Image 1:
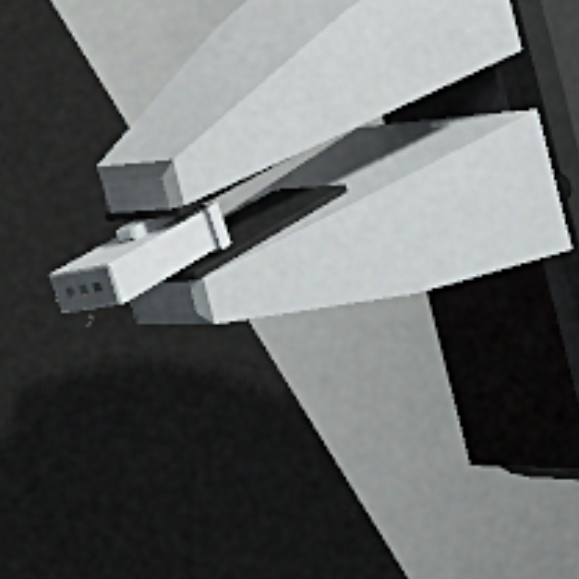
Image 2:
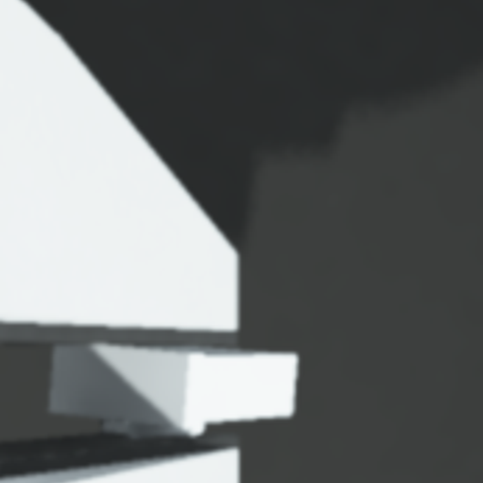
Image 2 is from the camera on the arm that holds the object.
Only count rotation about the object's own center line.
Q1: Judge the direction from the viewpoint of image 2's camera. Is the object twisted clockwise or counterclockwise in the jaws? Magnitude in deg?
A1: Clockwise, 6°
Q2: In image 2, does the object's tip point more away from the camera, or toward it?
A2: Away
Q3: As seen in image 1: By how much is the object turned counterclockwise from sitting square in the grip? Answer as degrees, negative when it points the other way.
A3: +6
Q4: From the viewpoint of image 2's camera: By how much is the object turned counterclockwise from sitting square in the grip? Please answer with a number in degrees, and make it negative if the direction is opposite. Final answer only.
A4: -6
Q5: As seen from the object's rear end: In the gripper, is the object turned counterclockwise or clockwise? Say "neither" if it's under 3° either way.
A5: Clockwise
